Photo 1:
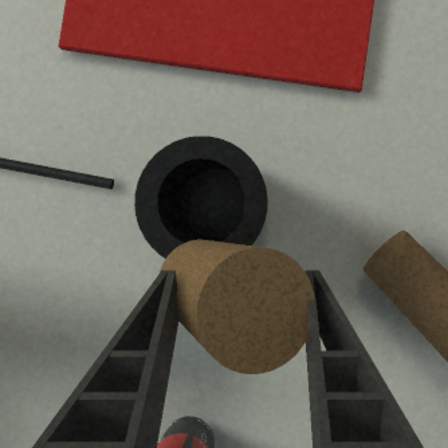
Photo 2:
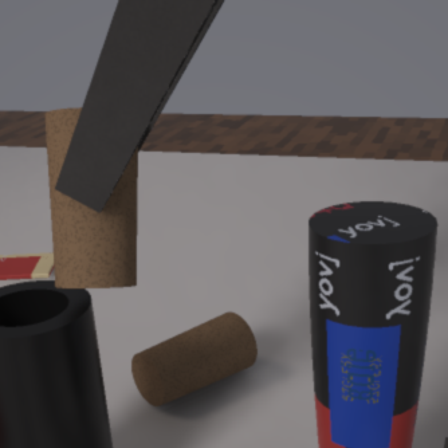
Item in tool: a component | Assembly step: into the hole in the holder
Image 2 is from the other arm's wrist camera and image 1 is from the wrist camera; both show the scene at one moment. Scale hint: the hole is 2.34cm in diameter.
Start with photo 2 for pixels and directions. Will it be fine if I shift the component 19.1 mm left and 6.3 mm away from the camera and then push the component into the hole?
Not yet. Swing the component's rear end 7 degrees left and 20 degrees toward the camera, pivoting on its tip. Then make that move, and slide it straight in.
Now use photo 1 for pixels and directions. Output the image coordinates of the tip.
[199, 280]
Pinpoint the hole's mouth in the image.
[201, 202]
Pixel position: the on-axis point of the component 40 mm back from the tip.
[251, 307]
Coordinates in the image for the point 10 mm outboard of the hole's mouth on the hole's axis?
[196, 201]
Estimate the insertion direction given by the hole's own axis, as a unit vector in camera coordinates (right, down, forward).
[0.00, 0.04, 1.00]
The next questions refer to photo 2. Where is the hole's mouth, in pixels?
[25, 307]
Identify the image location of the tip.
[96, 286]
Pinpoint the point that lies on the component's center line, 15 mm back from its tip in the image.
[94, 228]
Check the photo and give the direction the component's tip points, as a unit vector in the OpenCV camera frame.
[0.01, 0.99, 0.10]
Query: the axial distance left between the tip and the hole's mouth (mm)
5.7 mm
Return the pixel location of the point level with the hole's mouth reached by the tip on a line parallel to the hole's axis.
[98, 305]
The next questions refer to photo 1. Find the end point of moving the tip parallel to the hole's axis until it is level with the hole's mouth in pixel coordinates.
[201, 278]
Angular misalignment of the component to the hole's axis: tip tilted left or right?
left
